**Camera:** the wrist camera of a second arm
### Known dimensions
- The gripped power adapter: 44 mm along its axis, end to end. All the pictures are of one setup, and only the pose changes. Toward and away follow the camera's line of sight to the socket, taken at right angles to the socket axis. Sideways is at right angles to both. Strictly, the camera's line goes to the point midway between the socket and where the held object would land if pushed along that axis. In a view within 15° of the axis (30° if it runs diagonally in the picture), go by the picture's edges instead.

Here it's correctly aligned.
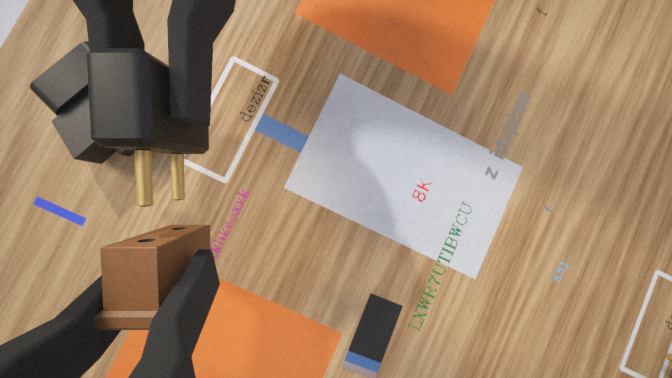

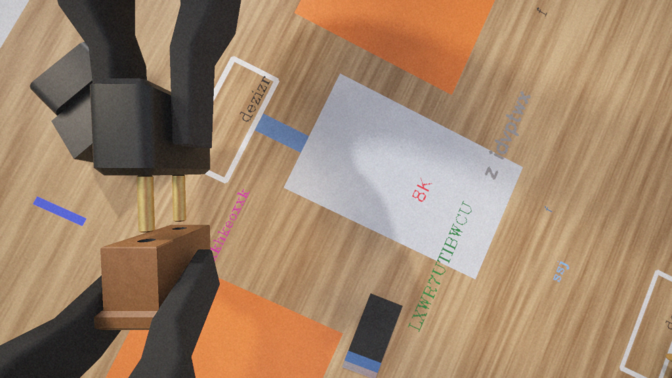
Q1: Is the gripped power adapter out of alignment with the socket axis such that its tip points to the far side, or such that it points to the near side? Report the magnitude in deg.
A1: 0.2 deg to the far side

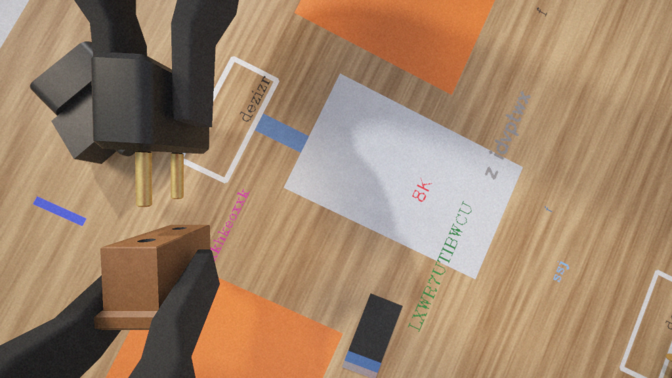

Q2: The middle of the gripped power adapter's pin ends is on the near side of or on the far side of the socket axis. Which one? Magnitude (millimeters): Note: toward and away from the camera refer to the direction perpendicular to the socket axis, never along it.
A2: 3.4 mm to the far side

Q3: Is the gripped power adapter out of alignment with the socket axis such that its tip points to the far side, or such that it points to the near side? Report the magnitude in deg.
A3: 3.4 deg to the far side

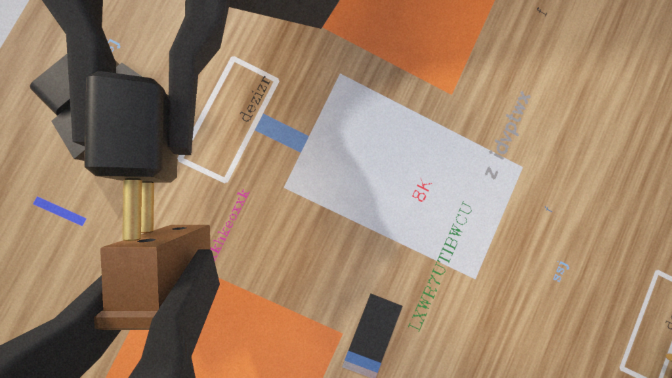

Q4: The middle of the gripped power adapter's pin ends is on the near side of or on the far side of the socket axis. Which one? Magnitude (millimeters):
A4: 6.4 mm to the near side

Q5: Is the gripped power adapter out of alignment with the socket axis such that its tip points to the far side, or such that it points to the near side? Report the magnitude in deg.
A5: 4.2 deg to the near side

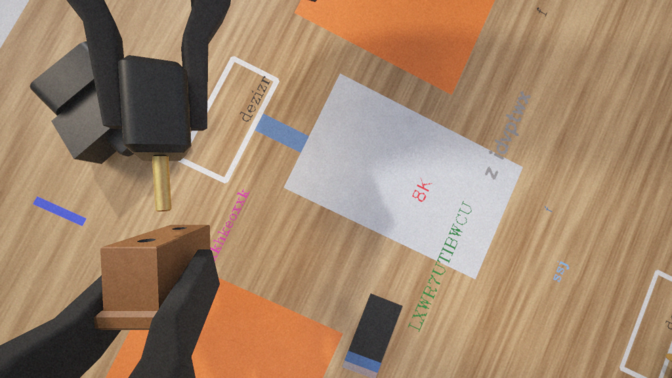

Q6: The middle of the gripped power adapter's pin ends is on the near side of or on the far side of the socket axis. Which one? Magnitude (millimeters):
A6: 0.1 mm to the near side

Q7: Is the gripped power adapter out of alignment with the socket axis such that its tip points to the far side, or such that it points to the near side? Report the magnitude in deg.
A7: 2.1 deg to the near side

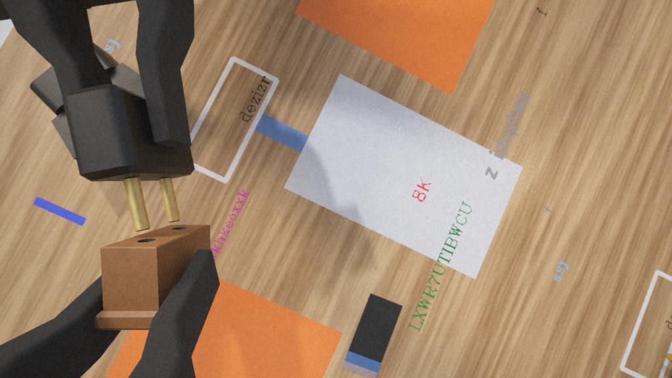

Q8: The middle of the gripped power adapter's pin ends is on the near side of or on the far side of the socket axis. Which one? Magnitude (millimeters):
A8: 5.1 mm to the far side

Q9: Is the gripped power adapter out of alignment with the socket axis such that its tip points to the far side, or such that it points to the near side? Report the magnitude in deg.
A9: 6.9 deg to the near side

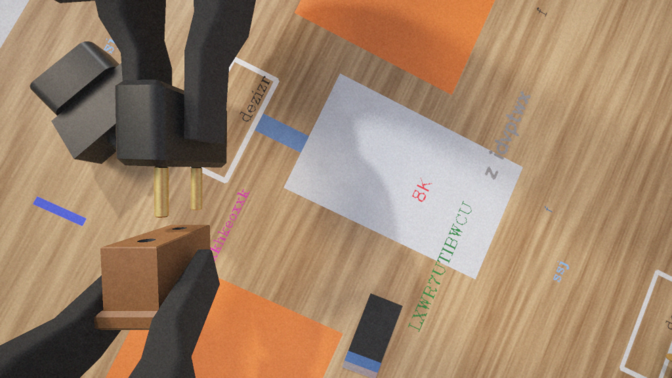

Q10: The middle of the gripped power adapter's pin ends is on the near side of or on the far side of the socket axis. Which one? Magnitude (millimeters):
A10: 9.3 mm to the far side

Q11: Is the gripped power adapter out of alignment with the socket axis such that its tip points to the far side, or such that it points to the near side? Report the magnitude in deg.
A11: 1.4 deg to the far side

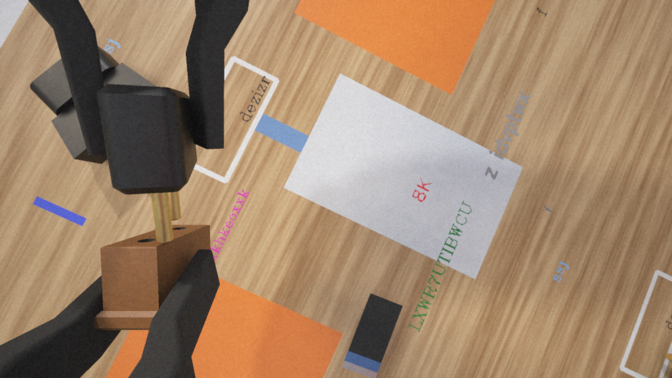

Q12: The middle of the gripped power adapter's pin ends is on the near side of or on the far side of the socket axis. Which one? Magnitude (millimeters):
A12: 5.3 mm to the near side

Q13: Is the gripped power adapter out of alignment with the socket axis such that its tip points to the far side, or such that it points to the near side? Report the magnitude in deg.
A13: 11.3 deg to the far side
